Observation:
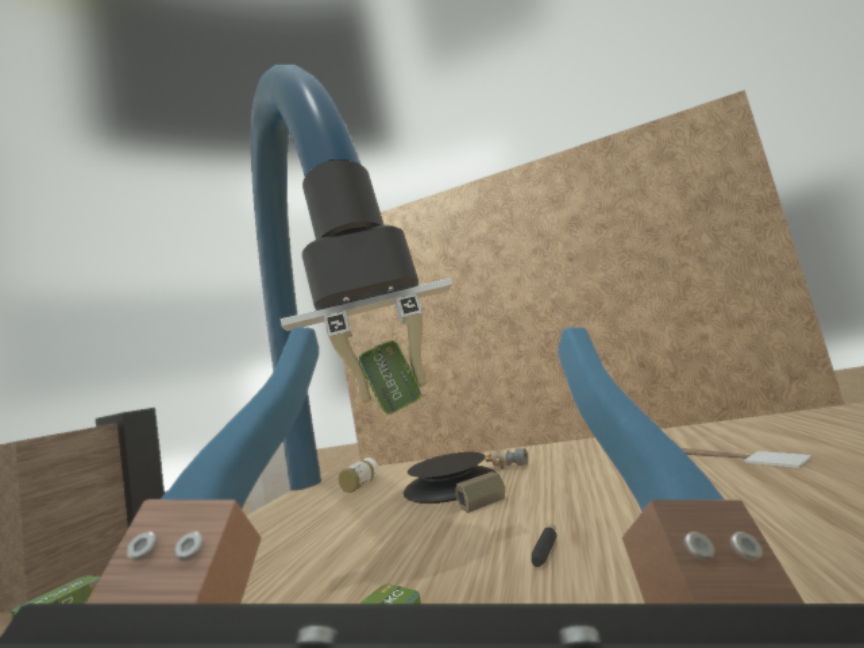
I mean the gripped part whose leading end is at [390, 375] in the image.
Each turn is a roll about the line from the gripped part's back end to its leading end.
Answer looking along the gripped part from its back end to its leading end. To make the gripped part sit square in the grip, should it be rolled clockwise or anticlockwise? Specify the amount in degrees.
11 deg anticlockwise
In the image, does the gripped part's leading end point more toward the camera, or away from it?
toward
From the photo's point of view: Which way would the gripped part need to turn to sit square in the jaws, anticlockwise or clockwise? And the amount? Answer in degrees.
11 deg clockwise
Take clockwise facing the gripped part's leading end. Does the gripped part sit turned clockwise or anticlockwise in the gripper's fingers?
anticlockwise
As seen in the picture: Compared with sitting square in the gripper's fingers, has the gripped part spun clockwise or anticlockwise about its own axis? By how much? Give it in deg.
11 deg anticlockwise
